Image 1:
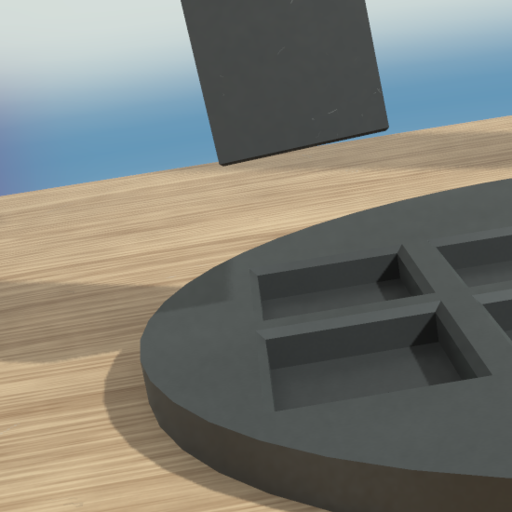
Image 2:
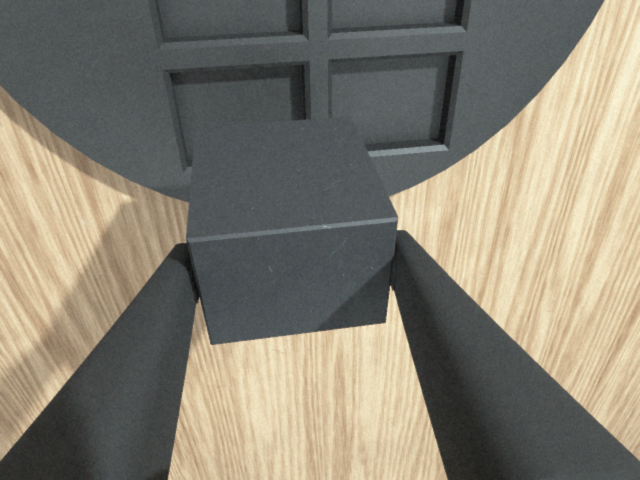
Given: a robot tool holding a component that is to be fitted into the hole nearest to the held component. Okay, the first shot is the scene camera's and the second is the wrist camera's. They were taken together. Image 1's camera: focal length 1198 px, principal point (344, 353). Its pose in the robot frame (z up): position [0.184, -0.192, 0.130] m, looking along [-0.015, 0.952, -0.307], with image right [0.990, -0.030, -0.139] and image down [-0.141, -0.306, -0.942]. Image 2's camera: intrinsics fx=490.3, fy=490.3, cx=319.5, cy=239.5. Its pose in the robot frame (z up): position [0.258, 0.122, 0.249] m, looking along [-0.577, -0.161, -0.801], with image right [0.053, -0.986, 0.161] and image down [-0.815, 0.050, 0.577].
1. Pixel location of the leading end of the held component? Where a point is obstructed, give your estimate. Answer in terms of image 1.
(298, 135)
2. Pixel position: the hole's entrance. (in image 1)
(334, 279)
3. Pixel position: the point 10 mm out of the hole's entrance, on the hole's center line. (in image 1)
(329, 243)
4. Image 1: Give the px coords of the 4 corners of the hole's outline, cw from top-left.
(256, 268), (396, 246), (426, 292), (262, 318)
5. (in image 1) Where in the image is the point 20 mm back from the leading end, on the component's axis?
(280, 54)
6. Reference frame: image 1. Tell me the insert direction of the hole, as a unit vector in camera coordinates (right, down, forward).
[0.14, 0.94, 0.31]
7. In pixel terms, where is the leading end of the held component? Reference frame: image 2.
(278, 171)
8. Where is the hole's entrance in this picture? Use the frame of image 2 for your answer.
(243, 119)
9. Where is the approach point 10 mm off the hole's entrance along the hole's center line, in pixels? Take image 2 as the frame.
(244, 129)
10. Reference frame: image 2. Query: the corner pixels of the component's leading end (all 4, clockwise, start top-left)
(198, 128), (348, 117), (345, 208), (214, 221)
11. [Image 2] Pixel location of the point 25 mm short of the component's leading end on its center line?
(285, 212)
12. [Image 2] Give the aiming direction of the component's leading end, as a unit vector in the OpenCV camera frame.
[-0.16, -0.63, 0.76]
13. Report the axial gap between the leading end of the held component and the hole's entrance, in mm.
40.4
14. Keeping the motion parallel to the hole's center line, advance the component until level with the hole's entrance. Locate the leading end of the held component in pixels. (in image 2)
(269, 127)
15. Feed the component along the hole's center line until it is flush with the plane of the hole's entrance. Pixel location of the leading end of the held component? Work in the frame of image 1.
(321, 291)
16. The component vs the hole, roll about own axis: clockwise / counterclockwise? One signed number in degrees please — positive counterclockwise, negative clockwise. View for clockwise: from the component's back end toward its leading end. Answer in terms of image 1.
0
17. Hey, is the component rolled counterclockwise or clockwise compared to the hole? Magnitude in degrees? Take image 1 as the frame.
0 deg
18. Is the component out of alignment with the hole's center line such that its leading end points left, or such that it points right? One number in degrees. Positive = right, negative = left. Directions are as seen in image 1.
4
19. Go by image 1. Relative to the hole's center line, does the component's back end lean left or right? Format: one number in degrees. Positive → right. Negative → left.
-4
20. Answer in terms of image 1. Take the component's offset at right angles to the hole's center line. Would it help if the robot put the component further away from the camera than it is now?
Yes
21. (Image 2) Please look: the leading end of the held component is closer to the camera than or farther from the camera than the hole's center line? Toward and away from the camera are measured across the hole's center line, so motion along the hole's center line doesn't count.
Farther
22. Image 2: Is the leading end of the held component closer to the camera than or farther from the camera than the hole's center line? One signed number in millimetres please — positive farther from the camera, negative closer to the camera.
4.9
